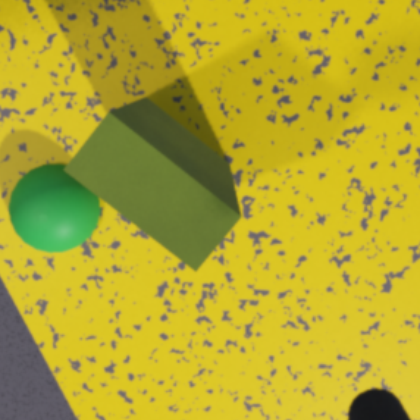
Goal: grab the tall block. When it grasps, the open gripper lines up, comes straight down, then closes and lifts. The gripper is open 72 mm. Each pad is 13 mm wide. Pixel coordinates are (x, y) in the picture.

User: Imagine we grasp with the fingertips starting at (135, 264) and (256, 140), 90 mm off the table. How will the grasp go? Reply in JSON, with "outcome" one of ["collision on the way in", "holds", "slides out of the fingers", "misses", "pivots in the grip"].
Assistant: {"outcome": "holds"}
